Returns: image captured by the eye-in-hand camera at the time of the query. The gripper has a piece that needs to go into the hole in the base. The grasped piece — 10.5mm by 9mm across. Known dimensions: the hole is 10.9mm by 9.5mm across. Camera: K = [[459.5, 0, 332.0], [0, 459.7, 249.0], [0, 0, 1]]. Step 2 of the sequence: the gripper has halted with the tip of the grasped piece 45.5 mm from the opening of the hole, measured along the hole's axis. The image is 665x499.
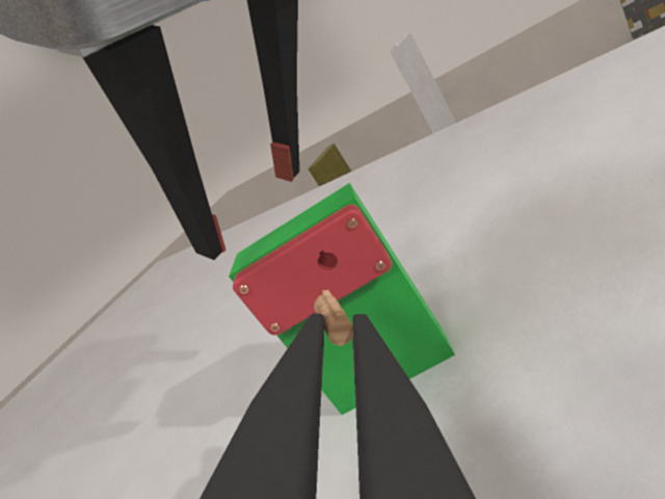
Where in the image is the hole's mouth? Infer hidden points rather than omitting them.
x=327, y=261

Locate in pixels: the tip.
x=325, y=305

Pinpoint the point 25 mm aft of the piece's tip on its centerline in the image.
x=340, y=331

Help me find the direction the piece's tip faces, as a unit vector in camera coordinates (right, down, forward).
[-0.21, -0.23, 0.95]

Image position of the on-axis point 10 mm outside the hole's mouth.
x=328, y=270

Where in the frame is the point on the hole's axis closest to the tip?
x=332, y=310

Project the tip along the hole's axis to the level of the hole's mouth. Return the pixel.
x=322, y=257

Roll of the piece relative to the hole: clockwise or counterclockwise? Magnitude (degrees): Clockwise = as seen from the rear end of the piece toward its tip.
clockwise, 32°

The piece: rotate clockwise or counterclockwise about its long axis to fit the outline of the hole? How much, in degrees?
counterclockwise, 32°

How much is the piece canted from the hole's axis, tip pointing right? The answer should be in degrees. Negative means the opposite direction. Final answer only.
-10

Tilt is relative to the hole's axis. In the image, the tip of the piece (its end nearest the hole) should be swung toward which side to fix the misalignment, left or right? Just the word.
right

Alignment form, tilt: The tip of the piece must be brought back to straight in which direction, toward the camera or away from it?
The tip must be brought back 8° toward the camera.

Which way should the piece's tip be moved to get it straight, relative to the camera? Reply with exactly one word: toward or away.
toward

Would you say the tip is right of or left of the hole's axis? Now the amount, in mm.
left, 2.2 mm

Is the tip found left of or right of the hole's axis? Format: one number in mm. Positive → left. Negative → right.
2.2

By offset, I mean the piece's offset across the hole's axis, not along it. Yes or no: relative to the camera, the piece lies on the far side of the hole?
No
